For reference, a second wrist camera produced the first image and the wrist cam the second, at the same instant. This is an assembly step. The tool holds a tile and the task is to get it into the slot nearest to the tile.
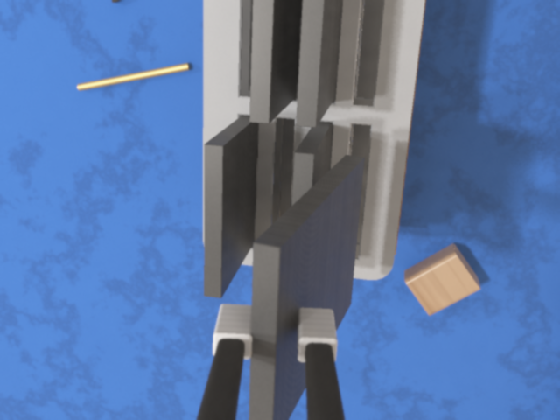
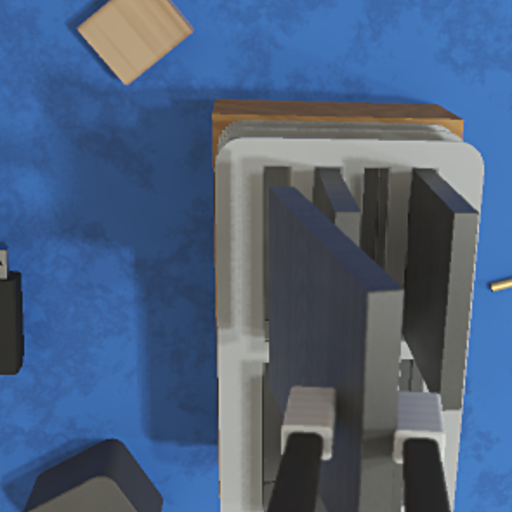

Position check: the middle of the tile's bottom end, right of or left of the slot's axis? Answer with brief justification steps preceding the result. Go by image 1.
Leading end at [348, 232], slot at [354, 194]
Gap along the axis ≈ 36.7 mm
Pushed straight in, it lands at [355, 201]
Its miss has a component of 2.3 px right
Scale that way ≈ 2.35 px/mm
Offset = 2.3 / 2.35 = 1.0 mm
Final answer: Right
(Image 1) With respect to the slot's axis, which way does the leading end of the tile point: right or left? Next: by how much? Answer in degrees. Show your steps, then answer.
Leading end at [348, 232]
50 mm back along its center line: [307, 290]
If it were straight, that would be at [335, 293]
The difference has a component of 28.0 px left
At about 3.36 px/mm, that's 28.0 / 3.36 = 8.3 mm
Its tail end leans asin(8.3 / 50) = 10° that way, so its leading end points right
Final answer: Right, 10 degrees
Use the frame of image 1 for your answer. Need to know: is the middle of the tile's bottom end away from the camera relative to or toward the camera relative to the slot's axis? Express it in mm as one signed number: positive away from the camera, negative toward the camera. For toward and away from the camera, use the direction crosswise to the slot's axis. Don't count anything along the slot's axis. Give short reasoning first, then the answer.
Image 1: leading end at [348, 232], slot at [354, 194]
Image 2: leading end at [280, 288], slot at [277, 258]
Let g be the gap along the axis, d the offset away from image 1's camera, and s the offset to the right in image 1
s ≈ 1.0 mm
In image 1 it looks 14.3 mm out along the axis: 0.31 g + 0.95 d - 0.01 s = 14.3
In image 2 it looks 8.7 mm out along the axis: 0.32 g - 0.92 d - 0.24 s = 8.7
Solving: g = 36.8 mm, d = 3.1 mm
Final answer: +3.1
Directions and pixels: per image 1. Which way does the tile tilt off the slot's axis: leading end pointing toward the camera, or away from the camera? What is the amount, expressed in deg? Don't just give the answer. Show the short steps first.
Leading end at [348, 232]
50 mm back along its center line: [307, 290]
If it were straight, that would be at [335, 293]
The difference has a component of 5.3 px away from the camera
At about 2.97 px/mm, that's 5.3 / 2.97 = 1.8 mm
Its tail end leans asin(1.8 / 50) = 2° that way, so its leading end points toward the camera
Final answer: Toward, 2 degrees
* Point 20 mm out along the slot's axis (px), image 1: [351, 209]
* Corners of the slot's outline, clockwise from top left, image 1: [351, 123], [371, 125], [358, 259], [339, 257]
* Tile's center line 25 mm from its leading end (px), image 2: [301, 321]
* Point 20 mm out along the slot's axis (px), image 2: [279, 278]
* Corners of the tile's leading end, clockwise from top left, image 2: [268, 186], [293, 186], [291, 382], [268, 384]
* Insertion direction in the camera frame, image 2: [-0.15, -0.32, 0.94]
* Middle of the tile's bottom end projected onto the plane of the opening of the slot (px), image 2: [275, 249]
